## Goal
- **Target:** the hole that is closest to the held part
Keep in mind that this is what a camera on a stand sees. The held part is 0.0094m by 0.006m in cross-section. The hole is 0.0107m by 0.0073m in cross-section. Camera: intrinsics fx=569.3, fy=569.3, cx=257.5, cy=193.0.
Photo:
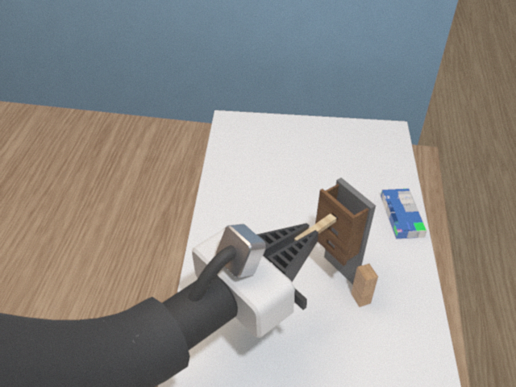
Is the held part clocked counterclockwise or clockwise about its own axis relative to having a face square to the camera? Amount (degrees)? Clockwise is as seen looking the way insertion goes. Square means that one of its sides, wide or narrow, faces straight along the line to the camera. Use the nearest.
Unclear from this view: somewhere between 23° counterclockwise and 79° counterclockwise. I'd look again from closer, or from another side.
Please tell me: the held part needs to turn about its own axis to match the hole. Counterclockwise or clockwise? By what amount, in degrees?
Hard to tell from this view: probably between 39° clockwise and 16° counterclockwise. A closer look or another angle would help.
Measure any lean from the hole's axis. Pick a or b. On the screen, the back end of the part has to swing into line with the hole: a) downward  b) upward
b
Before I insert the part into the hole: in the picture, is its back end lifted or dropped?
Dropped
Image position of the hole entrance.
[335, 217]
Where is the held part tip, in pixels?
[332, 217]
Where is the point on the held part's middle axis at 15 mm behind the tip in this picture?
[323, 224]
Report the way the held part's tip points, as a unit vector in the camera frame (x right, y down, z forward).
[0.75, -0.46, 0.47]
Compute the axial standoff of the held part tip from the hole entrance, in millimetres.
3
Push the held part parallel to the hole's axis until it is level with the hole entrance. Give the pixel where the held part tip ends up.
[335, 216]
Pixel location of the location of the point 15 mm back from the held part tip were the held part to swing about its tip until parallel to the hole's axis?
[323, 223]
